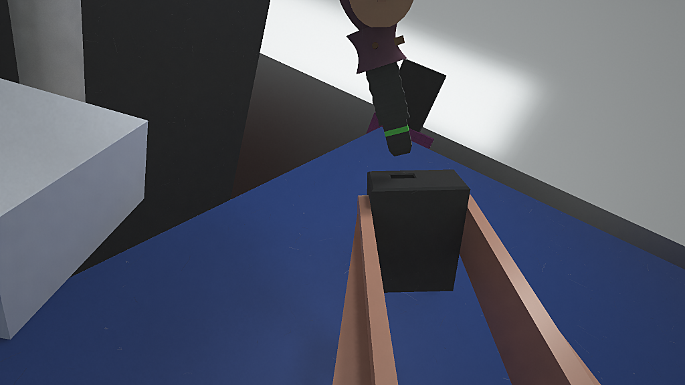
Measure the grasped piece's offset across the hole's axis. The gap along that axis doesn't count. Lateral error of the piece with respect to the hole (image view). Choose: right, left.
Left

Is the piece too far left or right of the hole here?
left

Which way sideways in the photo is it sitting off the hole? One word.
left

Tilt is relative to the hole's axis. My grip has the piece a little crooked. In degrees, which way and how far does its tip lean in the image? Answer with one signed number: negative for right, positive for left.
-17°

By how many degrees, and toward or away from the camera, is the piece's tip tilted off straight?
5 degrees, toward the camera.

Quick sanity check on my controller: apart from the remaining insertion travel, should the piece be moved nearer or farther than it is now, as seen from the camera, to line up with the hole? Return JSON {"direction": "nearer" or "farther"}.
{"direction": "nearer"}

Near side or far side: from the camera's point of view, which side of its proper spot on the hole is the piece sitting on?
Far side

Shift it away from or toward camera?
Toward
